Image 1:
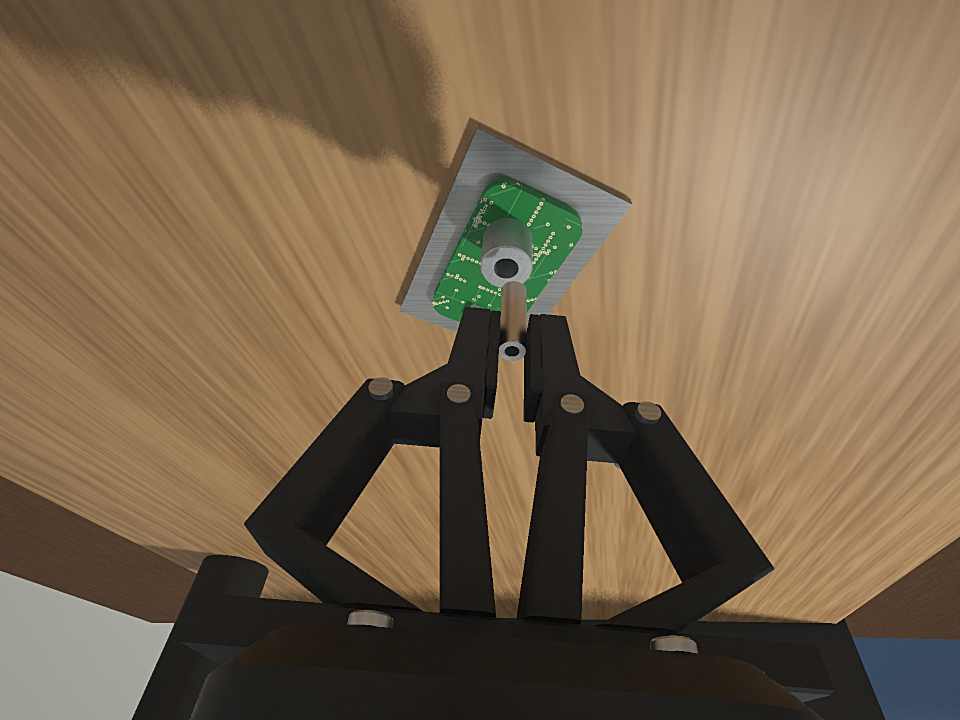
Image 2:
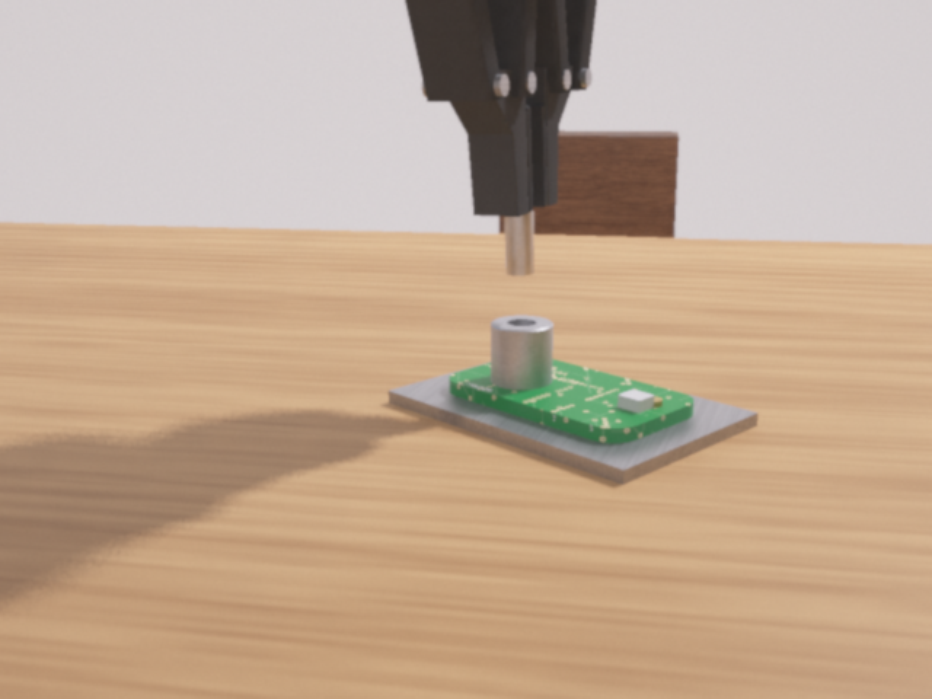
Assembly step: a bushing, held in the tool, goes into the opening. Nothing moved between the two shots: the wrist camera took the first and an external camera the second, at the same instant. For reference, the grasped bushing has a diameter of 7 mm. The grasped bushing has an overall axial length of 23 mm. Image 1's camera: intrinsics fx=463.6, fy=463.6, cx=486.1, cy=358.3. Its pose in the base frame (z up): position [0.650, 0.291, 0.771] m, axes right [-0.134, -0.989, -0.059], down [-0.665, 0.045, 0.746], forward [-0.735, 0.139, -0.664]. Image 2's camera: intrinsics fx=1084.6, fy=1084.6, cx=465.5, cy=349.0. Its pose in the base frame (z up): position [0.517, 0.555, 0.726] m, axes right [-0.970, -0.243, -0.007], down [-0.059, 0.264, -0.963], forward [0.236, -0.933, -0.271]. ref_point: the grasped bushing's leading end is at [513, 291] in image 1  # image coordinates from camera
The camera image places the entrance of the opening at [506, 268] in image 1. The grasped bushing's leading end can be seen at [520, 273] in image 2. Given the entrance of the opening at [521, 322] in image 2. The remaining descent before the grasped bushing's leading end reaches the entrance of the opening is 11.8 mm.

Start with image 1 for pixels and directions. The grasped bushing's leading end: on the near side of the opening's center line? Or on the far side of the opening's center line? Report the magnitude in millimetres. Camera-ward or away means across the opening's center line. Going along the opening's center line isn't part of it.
near side, 1 mm
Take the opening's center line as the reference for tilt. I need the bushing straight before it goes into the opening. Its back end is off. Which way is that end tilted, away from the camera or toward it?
Toward the camera.
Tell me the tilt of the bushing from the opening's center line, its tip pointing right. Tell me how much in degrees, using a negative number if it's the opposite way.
0
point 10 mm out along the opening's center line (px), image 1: [505, 290]
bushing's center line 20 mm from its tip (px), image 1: [512, 342]
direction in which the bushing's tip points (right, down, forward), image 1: [0.06, -0.72, 0.69]
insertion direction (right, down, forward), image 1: [0.06, -0.75, 0.66]
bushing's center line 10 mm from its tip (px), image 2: [519, 232]
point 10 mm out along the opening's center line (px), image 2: [522, 282]
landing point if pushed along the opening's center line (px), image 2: [519, 319]
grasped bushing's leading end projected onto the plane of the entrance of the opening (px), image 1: [514, 265]
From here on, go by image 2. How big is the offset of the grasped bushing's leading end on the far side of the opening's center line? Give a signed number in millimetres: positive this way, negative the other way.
3
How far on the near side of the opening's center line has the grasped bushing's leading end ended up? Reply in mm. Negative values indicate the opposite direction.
-3
